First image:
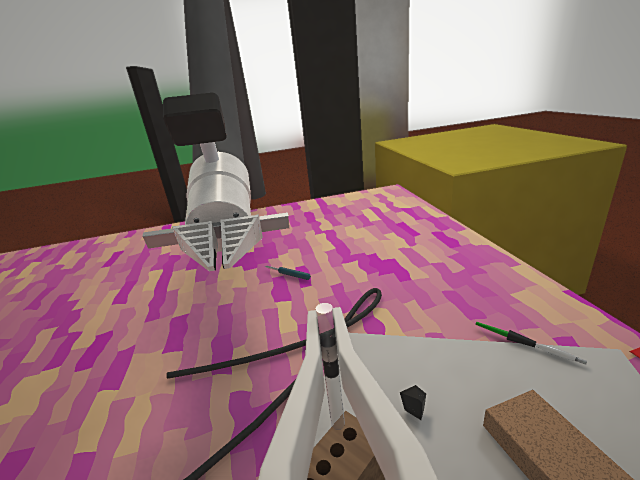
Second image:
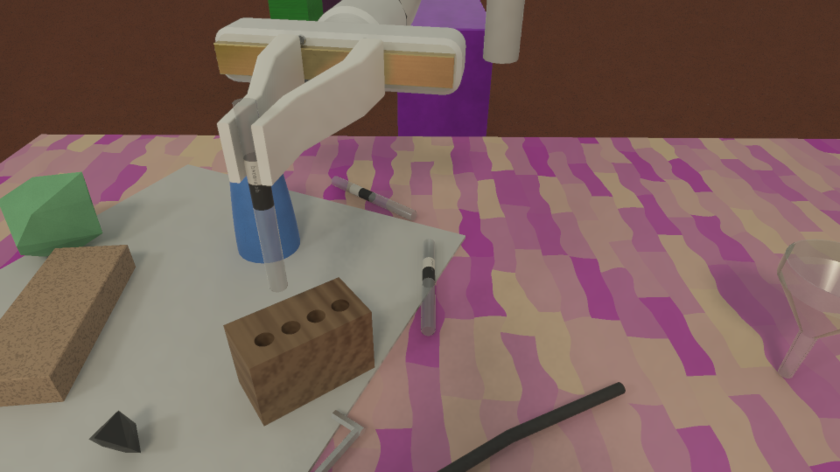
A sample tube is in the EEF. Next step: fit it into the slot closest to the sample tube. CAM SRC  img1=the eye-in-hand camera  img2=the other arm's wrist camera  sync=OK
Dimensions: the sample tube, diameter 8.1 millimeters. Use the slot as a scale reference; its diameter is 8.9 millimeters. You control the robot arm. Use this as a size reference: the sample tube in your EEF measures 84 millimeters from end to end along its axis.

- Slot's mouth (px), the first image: (337, 450)
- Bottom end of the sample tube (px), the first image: (338, 424)
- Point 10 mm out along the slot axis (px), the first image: (335, 439)
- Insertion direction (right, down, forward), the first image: [0.10, 0.89, 0.44]
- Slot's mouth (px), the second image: (290, 327)
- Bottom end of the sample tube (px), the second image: (278, 286)
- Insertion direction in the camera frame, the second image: [-0.01, 0.82, 0.57]
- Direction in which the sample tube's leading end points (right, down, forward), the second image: [-0.01, 0.82, 0.57]
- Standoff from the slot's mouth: 24.0 mm
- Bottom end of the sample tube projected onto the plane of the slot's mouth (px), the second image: (286, 326)
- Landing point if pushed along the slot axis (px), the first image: (341, 450)
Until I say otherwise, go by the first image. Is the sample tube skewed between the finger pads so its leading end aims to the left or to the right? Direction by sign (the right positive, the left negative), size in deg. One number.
0
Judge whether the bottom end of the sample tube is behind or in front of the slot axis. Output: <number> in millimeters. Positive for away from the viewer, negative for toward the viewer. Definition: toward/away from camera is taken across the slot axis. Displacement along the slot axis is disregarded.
-0.4
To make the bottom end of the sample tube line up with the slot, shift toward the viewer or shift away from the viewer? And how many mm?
Away, 0.4 mm
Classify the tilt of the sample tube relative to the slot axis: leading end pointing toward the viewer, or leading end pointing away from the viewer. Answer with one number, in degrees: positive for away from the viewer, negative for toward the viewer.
0
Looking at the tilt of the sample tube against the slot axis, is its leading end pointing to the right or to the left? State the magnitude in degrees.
0 degrees
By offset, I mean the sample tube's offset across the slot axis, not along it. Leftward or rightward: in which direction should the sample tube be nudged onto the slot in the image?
Leftward
